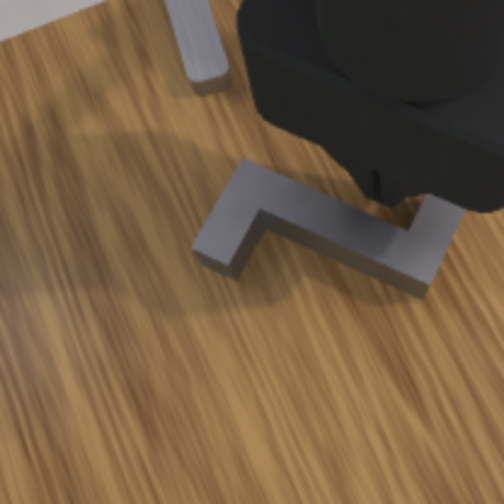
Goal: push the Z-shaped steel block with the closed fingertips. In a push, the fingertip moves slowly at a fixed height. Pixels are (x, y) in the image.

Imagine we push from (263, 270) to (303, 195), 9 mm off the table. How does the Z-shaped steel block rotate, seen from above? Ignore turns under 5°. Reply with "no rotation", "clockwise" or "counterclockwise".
clockwise
